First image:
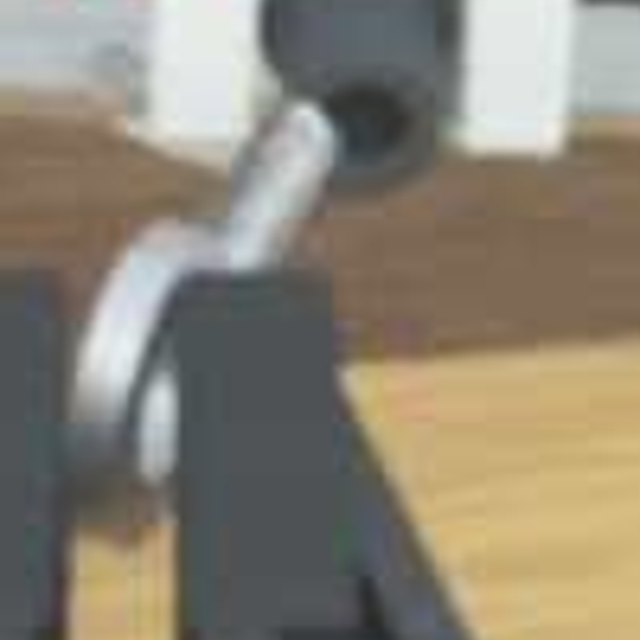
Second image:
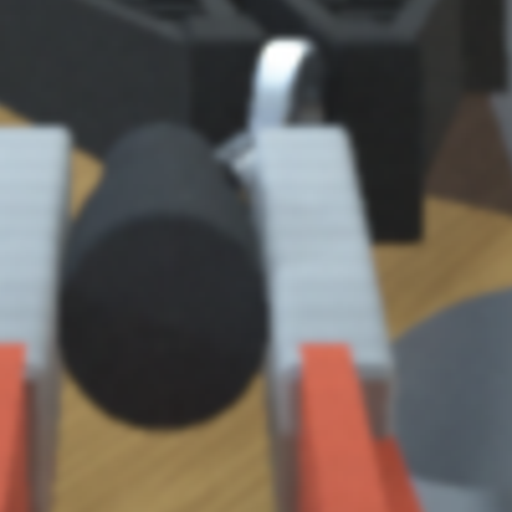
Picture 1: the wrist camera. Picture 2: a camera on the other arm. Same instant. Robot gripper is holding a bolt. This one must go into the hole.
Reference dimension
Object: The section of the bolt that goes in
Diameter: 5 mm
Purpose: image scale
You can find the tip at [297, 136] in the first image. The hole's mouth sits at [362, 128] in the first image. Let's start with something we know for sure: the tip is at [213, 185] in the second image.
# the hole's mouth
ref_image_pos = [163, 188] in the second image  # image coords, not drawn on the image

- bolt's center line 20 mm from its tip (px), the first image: [170, 349]
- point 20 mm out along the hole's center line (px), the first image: [375, 318]
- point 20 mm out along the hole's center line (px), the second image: [163, 113]
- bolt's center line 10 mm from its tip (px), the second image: [251, 165]
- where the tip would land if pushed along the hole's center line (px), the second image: [214, 190]
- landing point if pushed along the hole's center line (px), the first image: [297, 128]
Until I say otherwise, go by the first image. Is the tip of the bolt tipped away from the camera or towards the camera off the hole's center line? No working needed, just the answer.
towards
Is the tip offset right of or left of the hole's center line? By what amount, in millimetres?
4 mm left
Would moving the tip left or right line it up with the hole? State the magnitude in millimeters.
4 mm right
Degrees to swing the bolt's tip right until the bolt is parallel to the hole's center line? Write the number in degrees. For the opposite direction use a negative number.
-21.0
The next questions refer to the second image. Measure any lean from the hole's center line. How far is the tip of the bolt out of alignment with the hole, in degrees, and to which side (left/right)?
19.8 degrees, left
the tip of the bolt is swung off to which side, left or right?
left
